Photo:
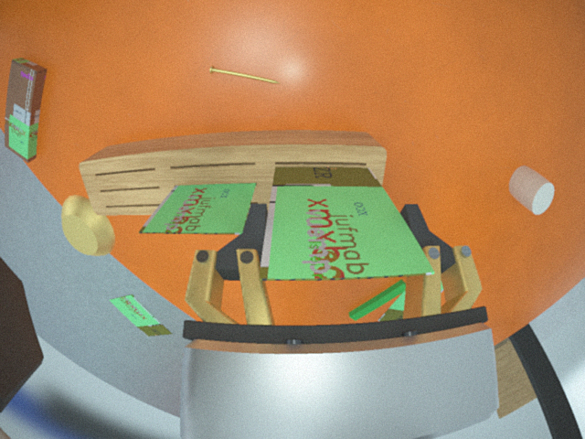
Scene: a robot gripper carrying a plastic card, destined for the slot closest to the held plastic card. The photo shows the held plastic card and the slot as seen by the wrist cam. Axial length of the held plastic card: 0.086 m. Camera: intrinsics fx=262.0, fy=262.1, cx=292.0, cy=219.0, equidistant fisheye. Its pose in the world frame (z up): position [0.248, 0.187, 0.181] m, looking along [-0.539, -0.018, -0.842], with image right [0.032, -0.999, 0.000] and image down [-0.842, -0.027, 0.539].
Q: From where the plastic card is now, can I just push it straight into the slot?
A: Yes. It's lined up and straight, so push it straight in.
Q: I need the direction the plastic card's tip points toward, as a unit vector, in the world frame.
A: [0.00, 0.00, -1.00]
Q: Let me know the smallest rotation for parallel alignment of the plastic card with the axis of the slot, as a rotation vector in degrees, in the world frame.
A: [0, 0, 0]
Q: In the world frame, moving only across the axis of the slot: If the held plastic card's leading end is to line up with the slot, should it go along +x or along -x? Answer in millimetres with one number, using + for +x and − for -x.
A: 0.0
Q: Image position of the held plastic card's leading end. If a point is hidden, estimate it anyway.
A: [323, 167]
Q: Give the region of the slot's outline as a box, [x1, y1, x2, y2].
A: [276, 162, 365, 165]
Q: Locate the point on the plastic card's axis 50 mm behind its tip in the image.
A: [336, 213]
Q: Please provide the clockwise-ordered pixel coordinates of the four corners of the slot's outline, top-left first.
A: [276, 162], [365, 163], [365, 165], [276, 164]
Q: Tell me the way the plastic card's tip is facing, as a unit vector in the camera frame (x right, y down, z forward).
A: [0.00, -0.54, 0.84]
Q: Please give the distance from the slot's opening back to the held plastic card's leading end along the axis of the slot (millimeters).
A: 6.5 mm
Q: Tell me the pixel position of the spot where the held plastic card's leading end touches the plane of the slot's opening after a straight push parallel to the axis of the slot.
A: [322, 163]
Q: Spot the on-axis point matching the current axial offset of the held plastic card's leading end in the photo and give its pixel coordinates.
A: [322, 167]
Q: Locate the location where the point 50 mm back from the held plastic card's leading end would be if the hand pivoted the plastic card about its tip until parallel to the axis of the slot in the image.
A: [336, 213]
